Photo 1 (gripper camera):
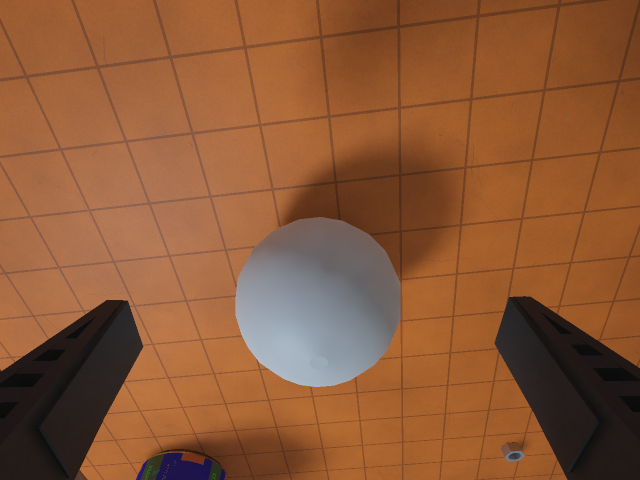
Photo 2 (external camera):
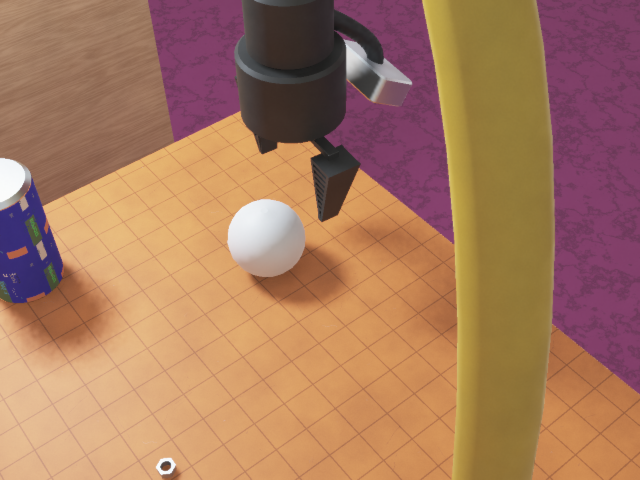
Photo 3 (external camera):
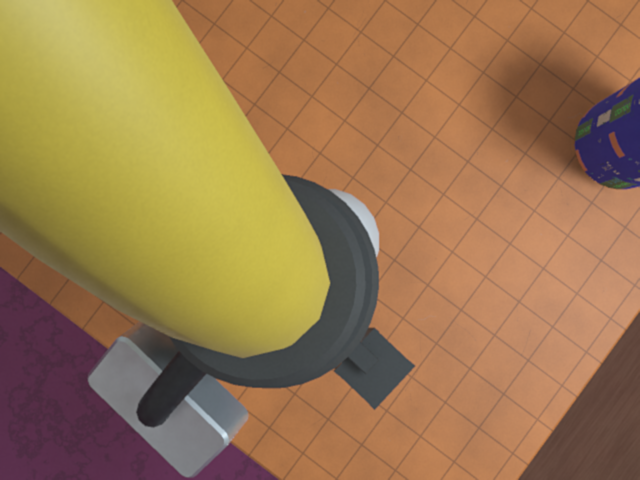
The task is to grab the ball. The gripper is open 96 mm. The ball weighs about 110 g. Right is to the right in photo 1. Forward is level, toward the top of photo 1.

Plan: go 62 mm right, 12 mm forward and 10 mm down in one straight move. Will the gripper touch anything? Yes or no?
No
